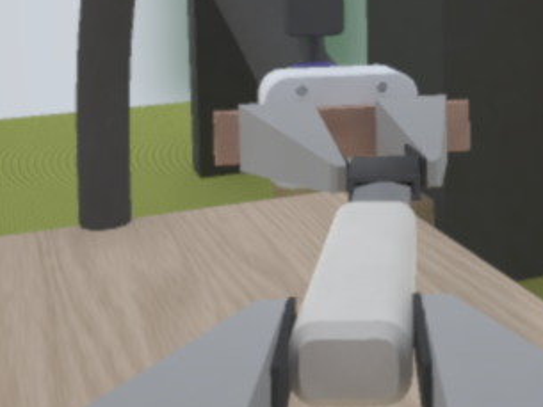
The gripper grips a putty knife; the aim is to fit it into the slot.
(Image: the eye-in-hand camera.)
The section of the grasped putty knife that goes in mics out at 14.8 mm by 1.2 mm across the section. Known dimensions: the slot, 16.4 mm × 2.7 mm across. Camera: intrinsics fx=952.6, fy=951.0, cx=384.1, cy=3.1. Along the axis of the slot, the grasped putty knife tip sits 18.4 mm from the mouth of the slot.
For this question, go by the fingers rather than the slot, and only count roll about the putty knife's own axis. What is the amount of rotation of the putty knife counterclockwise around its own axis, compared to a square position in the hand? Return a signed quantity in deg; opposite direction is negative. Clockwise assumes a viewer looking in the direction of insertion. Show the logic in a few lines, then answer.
Across its leading end, its midline runs from [375, 183] to [392, 183]
Square in the fingers, that would run from [375, 183] to [392, 183]
So it's rolled about 0°
=> 0
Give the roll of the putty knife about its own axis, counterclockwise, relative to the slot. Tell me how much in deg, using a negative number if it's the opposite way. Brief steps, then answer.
Across its leading end, its midline runs from [375, 183] to [392, 183]
Matched to the slot, that would run from [375, 183] to [392, 183]
So it's rolled about 0°
=> 0
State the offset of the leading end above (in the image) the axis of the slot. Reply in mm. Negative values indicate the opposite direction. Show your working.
Leading end at [384, 183], slot at [384, 188]
Gap along the axis ≈ 18.4 mm
Pushed straight in, it lands at [384, 170]
Its miss has a component of 18.1 px up in the image
Scale that way ≈ 3.34 px/mm
Offset = 18.1 / 3.34 = 5.4 mm
=> +5.4
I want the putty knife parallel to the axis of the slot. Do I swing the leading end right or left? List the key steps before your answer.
Leading end at [384, 183]
50 mm back along its center line: [375, 230]
If it were straight, that would be at [382, 230]
The difference has a component of 7.1 px left
At about 4.43 px/mm, that's 7.1 / 4.43 = 1.6 mm
Its back end leans asin(1.6 / 50) = 2° that way, so its leading end points right
=> left
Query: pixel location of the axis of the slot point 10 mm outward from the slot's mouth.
[383, 196]
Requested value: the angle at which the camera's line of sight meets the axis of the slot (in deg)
12
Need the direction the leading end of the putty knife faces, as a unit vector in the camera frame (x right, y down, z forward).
[0.04, -0.02, 1.00]
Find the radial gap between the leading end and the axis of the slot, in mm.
5.4
